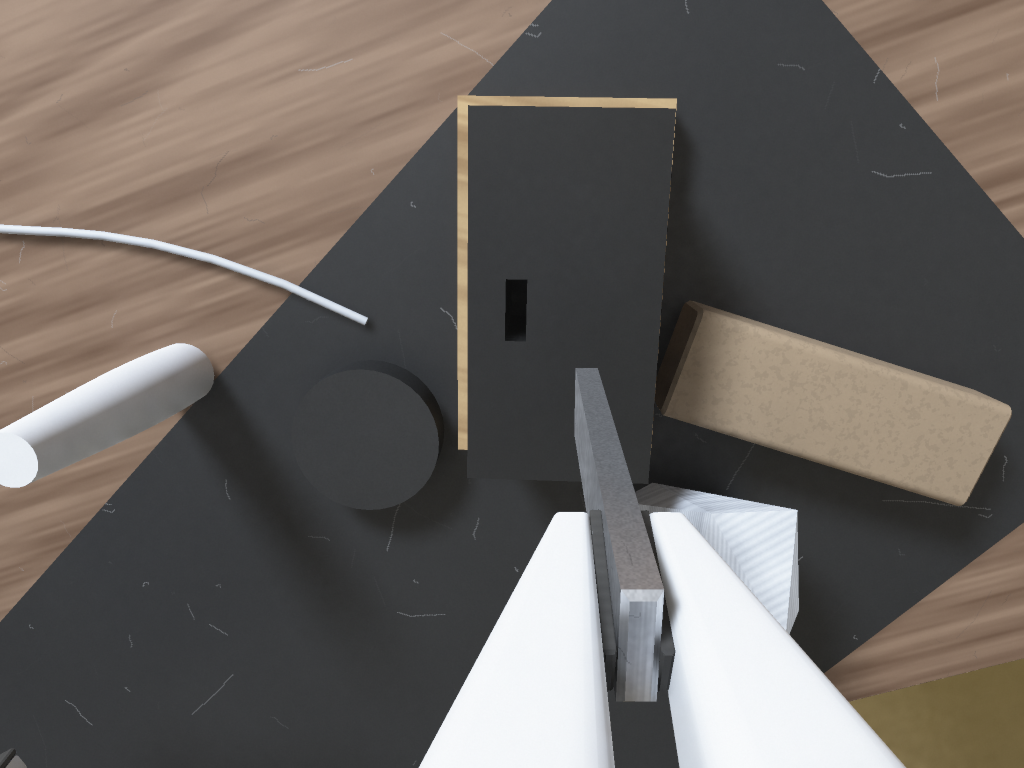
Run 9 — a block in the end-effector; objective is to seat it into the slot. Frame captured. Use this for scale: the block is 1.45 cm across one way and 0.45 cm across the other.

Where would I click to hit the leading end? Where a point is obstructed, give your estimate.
[585, 400]
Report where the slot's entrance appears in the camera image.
[515, 310]
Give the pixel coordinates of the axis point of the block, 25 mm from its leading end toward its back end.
[596, 450]
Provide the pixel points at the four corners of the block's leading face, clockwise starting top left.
[579, 370], [592, 370], [591, 428], [578, 428]
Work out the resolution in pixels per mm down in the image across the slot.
4.0
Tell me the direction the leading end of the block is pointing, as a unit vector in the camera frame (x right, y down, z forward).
[0.02, -0.33, 0.94]
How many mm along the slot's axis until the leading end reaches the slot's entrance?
Unclear when looking along the axis: roughly 26 to 45 mm. A look from the side would help.
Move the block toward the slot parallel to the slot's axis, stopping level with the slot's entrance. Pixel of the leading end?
[577, 364]
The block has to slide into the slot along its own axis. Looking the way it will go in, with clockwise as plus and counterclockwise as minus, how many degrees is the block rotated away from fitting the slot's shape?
-2°
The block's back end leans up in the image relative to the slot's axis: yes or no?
no
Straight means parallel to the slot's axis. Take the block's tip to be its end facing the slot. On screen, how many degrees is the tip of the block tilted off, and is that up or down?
4°, up
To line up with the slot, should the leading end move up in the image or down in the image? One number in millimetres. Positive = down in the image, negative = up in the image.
-13.4
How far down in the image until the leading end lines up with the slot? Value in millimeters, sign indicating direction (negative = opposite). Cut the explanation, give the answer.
-13.4
